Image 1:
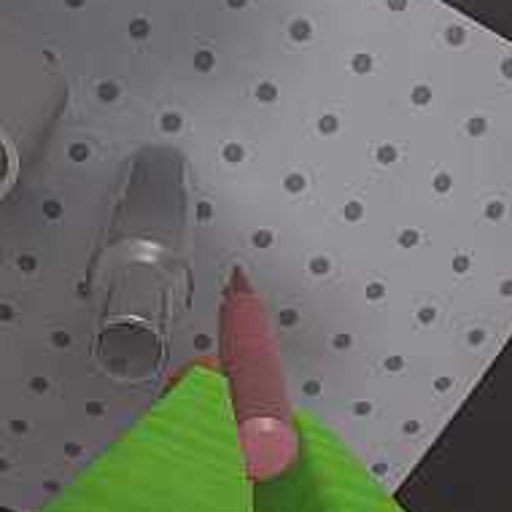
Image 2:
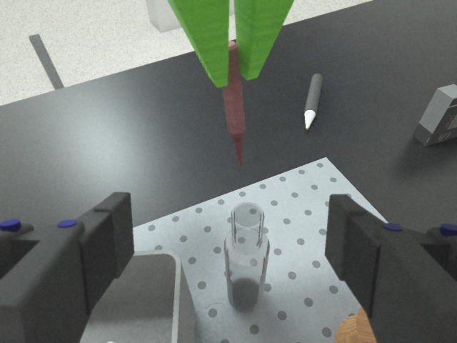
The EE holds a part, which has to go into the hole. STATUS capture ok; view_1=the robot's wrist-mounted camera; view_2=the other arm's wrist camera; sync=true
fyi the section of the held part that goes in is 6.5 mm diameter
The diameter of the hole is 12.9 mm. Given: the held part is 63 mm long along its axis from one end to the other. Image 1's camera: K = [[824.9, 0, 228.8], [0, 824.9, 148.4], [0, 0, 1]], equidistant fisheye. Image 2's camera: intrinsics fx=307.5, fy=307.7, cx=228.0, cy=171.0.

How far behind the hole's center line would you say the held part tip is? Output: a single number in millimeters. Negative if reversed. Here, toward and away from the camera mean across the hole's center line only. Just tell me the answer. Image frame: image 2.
28.2
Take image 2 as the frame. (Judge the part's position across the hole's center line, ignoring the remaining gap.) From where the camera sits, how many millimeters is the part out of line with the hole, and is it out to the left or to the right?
3.7 mm, to the left
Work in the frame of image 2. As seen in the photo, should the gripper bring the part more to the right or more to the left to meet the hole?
It should bring it more to the right.
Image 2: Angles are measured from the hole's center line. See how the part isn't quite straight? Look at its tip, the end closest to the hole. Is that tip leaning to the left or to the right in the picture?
Right
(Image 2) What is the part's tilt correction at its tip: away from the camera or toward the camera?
The tip needs 4° away from the camera.
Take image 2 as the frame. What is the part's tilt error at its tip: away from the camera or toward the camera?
The tip is off by 4° toward the camera.
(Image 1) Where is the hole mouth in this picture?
(128, 351)
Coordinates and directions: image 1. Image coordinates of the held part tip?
(236, 268)
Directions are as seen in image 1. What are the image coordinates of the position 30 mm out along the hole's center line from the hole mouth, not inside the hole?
(112, 446)
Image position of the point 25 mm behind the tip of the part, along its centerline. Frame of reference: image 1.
(244, 322)
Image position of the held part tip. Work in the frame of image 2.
(240, 165)
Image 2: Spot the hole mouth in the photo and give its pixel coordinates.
(247, 215)
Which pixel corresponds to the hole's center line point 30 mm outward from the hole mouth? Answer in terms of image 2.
(249, 171)
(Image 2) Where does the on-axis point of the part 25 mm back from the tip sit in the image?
(236, 125)
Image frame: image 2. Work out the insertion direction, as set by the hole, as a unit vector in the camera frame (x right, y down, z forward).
[0.03, 0.68, 0.74]
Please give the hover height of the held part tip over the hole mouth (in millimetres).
3.6 mm
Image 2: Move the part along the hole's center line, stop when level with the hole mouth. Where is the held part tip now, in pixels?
(240, 170)
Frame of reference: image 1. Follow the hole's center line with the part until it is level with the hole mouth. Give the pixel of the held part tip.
(236, 259)
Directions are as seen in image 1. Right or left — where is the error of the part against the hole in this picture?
Right
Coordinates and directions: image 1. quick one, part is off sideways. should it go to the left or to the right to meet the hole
to the left
